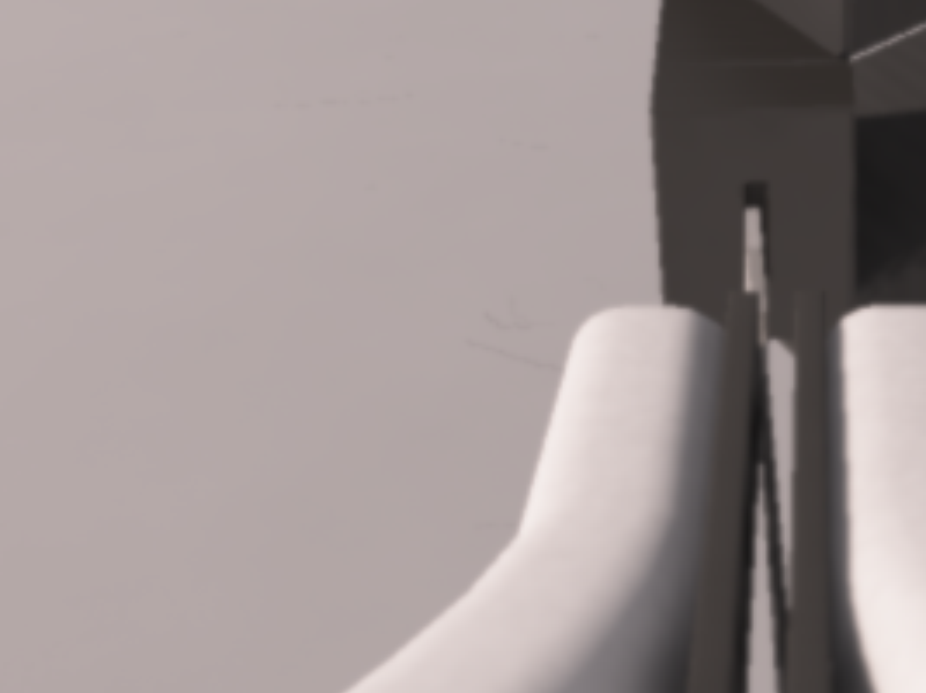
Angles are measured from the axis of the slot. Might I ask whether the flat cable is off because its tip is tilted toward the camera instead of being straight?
No
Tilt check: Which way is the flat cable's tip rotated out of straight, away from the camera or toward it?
The tip is rotated 7° away from the camera.
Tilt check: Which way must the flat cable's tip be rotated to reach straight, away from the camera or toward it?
The tip must be rotated 7° toward the camera.
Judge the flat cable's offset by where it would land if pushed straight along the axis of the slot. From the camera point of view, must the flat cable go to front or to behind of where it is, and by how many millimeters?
To behind, 4.9 mm
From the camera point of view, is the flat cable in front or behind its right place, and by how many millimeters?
In front, 4.9 mm
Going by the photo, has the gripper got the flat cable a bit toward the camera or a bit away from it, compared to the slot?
A bit toward the camera, 4.9 mm.
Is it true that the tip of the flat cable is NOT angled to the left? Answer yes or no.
no
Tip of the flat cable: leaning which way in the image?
Left
